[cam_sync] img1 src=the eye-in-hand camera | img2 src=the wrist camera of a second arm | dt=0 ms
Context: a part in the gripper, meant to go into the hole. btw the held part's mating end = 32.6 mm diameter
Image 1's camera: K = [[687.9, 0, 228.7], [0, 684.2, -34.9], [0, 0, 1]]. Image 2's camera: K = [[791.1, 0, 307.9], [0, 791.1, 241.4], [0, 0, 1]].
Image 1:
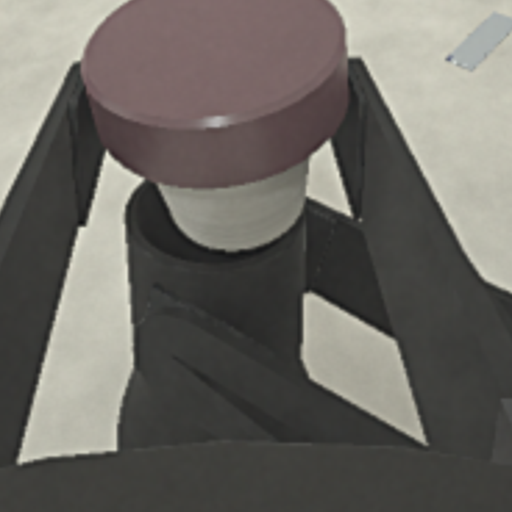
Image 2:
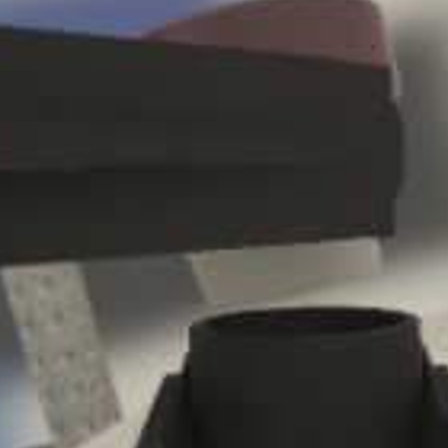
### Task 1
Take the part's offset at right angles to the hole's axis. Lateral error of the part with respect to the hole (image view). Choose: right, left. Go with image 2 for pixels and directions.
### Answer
Left
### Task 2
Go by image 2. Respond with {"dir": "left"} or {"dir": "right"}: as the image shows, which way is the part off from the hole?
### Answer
{"dir": "left"}
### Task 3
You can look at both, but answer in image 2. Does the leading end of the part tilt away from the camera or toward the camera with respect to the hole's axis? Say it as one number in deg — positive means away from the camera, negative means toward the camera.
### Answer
-2
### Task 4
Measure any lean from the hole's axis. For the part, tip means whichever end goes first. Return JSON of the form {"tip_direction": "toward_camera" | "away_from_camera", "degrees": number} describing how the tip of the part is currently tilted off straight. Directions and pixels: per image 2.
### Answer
{"tip_direction": "toward_camera", "degrees": 2}
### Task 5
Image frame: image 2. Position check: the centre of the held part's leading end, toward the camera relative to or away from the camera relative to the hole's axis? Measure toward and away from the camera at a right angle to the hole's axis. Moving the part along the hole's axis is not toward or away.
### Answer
Toward
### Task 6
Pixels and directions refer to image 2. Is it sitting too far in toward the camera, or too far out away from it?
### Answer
Too far in toward the camera
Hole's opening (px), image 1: [215, 206]
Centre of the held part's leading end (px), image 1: [237, 193]
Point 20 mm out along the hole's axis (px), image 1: [213, 120]
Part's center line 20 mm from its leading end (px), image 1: [225, 116]
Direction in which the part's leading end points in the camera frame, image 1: [0.12, 0.87, 0.47]
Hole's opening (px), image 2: [304, 319]
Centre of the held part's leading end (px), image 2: [295, 288]
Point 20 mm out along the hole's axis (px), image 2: [300, 196]
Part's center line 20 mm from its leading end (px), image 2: [264, 162]
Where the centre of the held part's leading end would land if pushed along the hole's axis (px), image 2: [297, 325]
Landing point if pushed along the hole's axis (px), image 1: [238, 217]
